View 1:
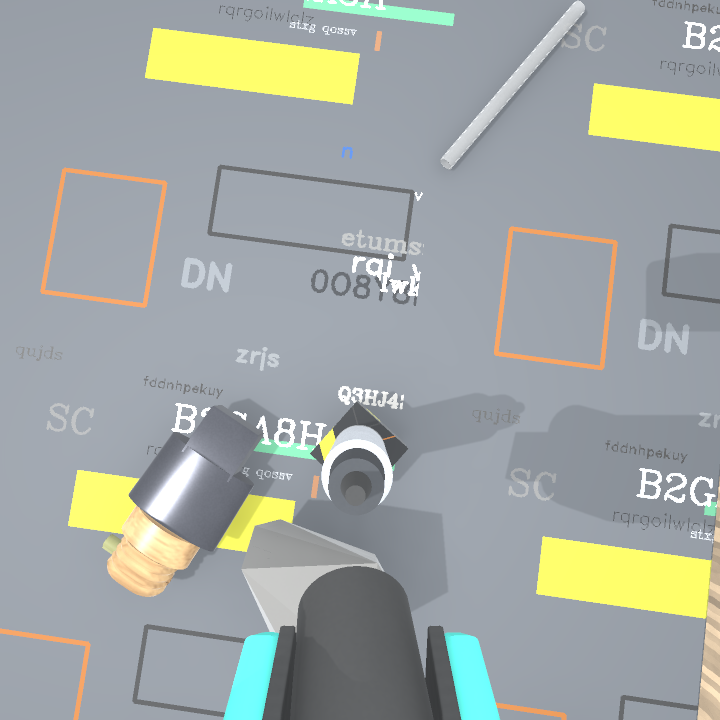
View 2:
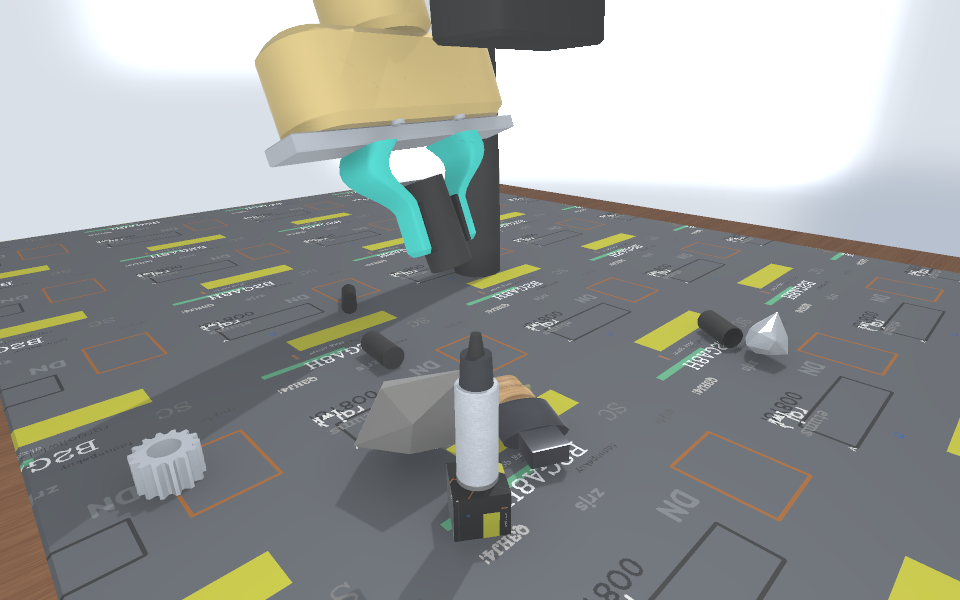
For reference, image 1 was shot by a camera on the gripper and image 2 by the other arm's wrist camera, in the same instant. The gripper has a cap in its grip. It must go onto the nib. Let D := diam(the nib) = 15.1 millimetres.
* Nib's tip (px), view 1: [355, 495]
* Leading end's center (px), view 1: [353, 610]
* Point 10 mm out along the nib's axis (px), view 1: [354, 507]
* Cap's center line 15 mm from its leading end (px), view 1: [360, 702]
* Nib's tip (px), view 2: [475, 333]
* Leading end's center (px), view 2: [451, 265]
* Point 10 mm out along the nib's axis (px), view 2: [475, 311]
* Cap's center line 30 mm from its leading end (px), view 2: [426, 196]
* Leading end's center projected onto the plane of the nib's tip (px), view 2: [453, 326]
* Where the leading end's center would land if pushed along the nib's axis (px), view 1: [356, 551]

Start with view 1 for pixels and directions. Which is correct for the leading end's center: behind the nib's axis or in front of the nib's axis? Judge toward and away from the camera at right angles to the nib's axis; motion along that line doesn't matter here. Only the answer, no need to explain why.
Behind

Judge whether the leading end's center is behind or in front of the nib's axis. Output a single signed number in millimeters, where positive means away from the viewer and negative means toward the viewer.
12

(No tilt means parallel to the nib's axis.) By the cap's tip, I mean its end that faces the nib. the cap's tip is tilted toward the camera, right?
yes

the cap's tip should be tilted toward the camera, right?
no

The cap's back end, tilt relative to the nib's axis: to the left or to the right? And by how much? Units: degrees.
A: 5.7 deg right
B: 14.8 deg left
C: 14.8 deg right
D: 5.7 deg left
A

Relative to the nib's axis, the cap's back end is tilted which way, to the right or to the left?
Right

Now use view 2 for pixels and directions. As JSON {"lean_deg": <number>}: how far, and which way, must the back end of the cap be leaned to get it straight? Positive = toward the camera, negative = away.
{"lean_deg": 10.1}

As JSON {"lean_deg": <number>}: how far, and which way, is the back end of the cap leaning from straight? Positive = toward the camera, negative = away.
{"lean_deg": -10.1}
